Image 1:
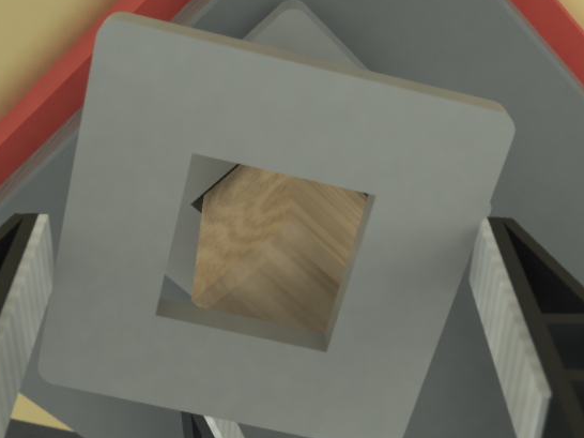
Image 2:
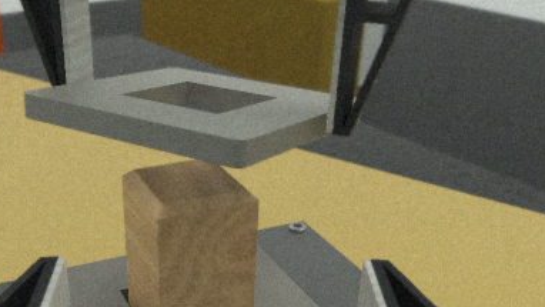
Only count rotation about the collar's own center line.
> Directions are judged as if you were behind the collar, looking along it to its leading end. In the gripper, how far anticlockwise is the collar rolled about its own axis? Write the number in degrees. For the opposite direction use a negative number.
-13.3

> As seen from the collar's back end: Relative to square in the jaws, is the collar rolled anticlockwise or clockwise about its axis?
clockwise

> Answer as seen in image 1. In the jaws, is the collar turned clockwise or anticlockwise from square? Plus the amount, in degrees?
clockwise, 13.3°
